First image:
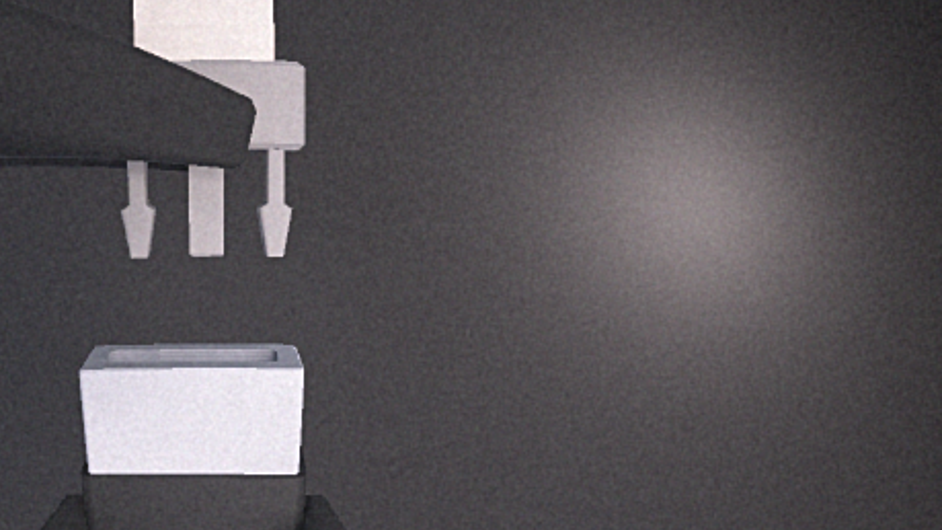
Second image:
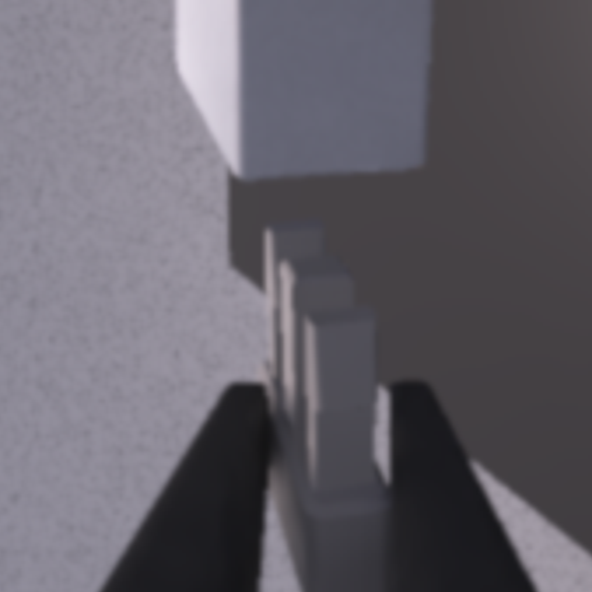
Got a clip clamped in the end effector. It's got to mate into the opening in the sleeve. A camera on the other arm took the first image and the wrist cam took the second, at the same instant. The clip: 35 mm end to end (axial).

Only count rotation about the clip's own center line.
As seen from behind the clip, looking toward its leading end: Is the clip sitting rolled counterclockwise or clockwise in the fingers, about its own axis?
clockwise

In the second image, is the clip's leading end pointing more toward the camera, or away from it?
toward
